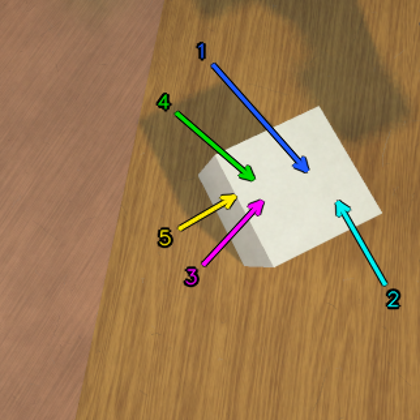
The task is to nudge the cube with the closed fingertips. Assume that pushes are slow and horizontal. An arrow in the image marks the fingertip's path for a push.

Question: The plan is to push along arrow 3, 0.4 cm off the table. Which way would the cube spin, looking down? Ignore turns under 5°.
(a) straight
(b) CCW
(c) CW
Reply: a
